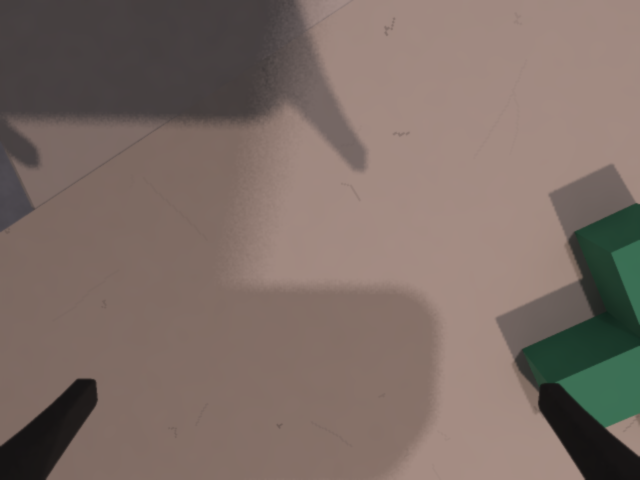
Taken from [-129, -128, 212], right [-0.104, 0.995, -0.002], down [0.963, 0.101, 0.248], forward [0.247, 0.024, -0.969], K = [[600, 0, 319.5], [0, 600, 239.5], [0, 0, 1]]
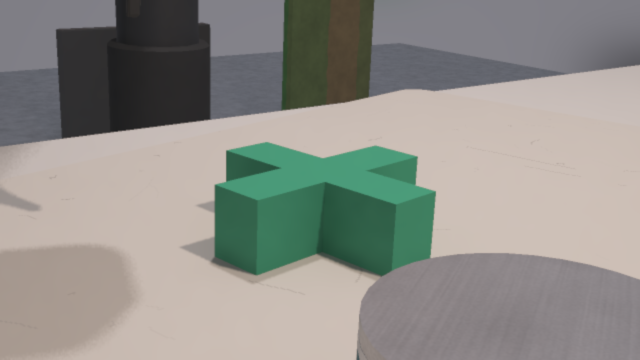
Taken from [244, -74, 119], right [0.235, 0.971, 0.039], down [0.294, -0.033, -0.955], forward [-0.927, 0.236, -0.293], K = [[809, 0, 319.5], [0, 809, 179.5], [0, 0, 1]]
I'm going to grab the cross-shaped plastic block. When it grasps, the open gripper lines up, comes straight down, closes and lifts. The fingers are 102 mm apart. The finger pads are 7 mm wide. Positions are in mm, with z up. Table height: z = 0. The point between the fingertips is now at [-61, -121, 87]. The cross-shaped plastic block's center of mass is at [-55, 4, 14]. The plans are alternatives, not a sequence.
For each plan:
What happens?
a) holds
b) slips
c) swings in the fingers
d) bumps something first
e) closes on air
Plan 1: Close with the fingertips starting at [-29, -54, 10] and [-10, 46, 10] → b
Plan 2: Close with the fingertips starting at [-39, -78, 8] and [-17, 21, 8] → d
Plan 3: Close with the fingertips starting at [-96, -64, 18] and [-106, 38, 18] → b
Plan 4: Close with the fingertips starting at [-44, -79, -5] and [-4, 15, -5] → d
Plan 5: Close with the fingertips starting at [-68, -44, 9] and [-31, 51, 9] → a
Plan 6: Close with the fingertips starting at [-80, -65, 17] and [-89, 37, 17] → d
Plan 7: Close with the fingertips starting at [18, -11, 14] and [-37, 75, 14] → e
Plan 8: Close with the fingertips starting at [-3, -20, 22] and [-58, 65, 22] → a
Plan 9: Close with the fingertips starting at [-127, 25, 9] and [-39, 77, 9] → e
